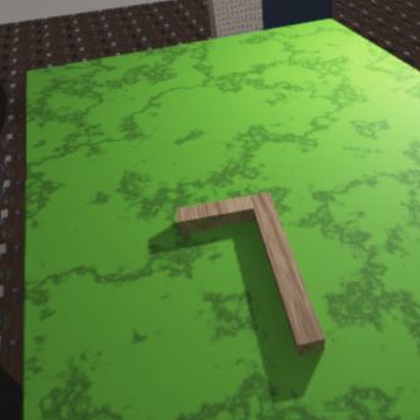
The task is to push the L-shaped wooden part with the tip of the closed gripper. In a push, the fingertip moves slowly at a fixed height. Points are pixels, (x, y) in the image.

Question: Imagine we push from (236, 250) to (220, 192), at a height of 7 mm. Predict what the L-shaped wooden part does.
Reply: It slides, and turns clockwise by about 10° (seen from above).

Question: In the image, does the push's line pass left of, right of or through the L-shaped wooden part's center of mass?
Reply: Left of it

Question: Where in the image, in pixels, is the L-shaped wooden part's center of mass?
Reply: (260, 246)

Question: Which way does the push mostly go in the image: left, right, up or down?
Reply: up
